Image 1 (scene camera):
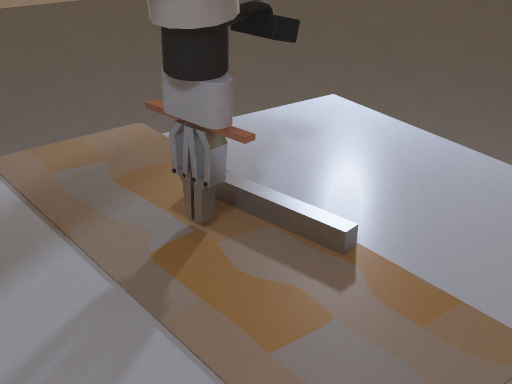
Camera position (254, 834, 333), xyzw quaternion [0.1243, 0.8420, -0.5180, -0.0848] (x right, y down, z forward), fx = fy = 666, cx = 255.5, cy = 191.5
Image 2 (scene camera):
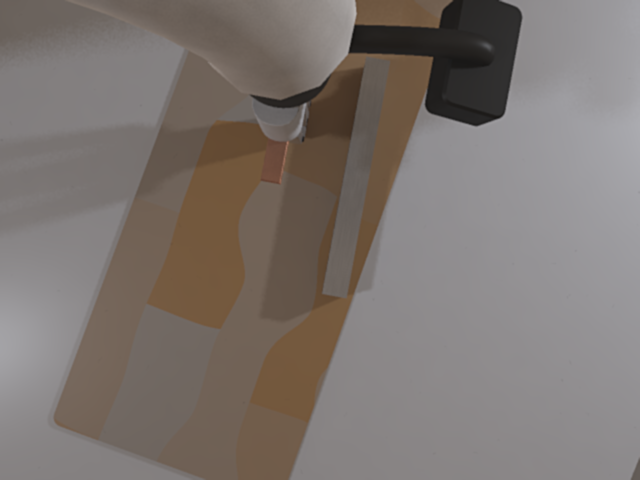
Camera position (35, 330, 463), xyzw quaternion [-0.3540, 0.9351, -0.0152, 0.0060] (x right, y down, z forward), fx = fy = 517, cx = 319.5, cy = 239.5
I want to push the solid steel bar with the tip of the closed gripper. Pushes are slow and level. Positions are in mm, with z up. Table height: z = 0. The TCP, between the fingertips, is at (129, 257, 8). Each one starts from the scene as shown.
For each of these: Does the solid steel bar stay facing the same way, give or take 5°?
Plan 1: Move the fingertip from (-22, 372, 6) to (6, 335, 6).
Yes
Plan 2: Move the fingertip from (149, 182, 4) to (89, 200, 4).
No
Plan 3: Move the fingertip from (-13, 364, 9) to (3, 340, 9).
Yes
